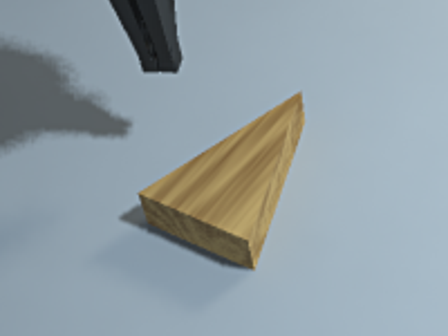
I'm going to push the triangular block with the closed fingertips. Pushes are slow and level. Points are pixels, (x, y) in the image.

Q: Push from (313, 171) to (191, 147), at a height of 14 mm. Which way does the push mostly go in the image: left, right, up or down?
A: left

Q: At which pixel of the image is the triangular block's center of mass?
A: (234, 186)

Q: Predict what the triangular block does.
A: It slides, and turns counterclockwise by about 60° (seen from above).
